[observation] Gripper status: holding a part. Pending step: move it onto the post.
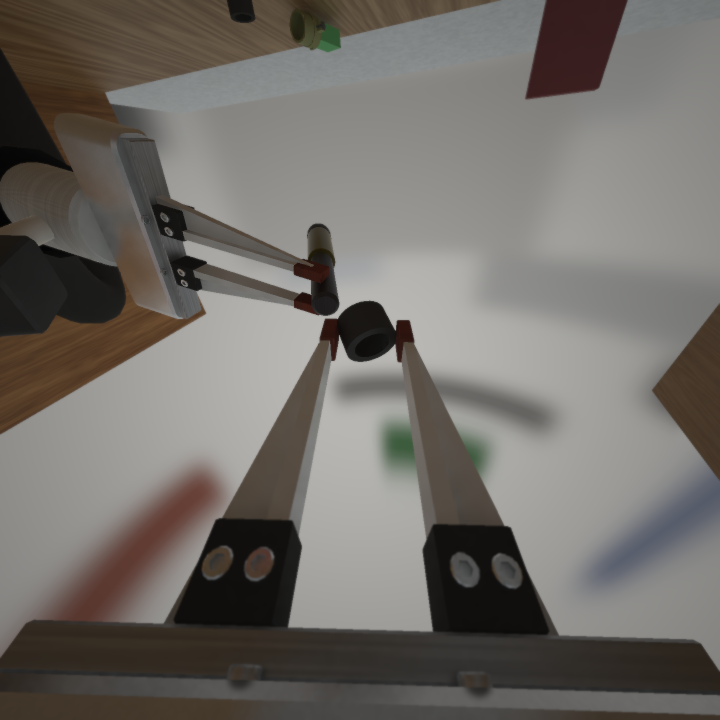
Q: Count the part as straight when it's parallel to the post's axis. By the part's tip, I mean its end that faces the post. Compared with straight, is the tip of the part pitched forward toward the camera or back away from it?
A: The tip is pitched forward toward the camera.

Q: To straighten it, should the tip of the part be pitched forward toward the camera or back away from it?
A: The tip should be pitched back away from the camera.

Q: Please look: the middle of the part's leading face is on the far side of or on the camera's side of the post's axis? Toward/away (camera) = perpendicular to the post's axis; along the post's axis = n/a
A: Camera's side

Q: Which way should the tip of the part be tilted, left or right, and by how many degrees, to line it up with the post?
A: Right, 10 degrees

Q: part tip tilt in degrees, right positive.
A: -10

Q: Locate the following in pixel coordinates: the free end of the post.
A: [325, 305]

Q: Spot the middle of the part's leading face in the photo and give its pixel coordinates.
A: [360, 319]

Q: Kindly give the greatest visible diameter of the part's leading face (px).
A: 51

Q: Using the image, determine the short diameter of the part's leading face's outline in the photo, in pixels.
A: 31

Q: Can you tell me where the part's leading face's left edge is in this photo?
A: [336, 326]

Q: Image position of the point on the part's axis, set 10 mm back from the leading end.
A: [367, 333]

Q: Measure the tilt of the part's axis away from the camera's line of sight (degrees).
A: 52

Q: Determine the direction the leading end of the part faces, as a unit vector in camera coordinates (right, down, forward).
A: [-0.34, -0.81, 0.48]

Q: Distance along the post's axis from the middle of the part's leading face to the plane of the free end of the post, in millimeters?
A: 26.3 mm

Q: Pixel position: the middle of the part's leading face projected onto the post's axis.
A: [328, 332]

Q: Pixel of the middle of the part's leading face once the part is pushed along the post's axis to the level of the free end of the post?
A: [354, 294]

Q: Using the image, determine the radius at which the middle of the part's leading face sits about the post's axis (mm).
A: 18.6
